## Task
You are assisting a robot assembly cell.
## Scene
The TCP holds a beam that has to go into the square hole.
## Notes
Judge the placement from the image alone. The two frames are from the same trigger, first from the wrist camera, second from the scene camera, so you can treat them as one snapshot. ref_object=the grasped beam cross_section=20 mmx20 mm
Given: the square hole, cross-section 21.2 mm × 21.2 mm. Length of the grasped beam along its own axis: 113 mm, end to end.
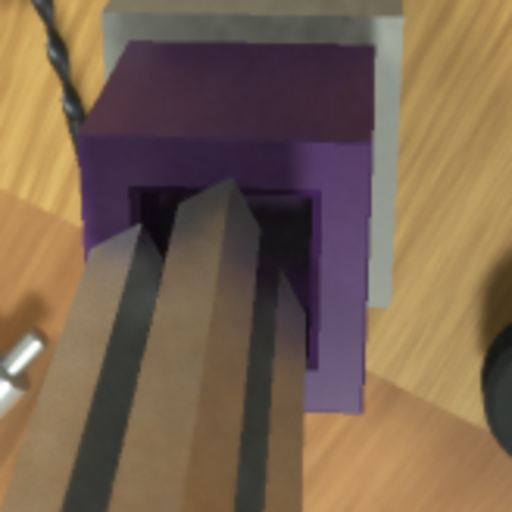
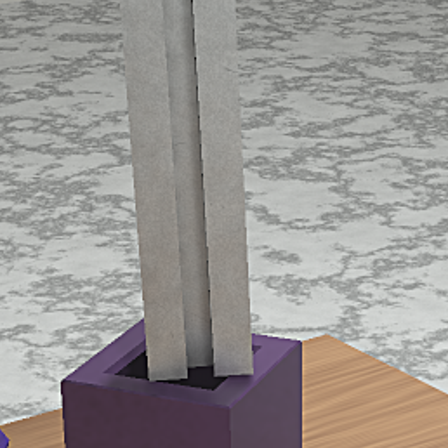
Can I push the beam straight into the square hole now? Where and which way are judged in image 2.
Not yet. Turn the beam 28 deg clockwise, as seen from its rear end. Shift the beam 3.0 mm left and 1.4 mm away from the camera. Then slide it straight in.
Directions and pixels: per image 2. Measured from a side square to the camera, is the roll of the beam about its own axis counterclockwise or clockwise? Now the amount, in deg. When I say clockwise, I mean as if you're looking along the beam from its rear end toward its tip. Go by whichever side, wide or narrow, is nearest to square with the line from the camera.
1 deg counterclockwise
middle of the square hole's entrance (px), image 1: (225, 281)
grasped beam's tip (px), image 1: (199, 282)
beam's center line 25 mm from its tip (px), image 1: (186, 359)
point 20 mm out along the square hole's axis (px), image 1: (212, 341)
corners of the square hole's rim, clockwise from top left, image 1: (138, 196), (311, 199), (308, 362), (145, 357)
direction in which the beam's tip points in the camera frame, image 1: [0.03, -0.55, 0.84]
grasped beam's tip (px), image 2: (198, 358)
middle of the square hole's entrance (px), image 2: (183, 359)
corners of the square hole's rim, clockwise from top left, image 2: (111, 371), (158, 333), (254, 347), (210, 387)
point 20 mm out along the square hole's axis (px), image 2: (180, 262)
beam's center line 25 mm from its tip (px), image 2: (190, 235)
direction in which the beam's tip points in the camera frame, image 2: [0.04, 0.89, 0.45]
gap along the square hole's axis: 0.7 mm
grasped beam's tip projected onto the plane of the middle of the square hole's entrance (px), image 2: (198, 361)
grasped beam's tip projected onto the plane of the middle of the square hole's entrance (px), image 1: (200, 280)
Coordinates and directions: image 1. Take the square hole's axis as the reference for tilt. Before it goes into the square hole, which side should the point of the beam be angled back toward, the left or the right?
It should be angled back toward the right.
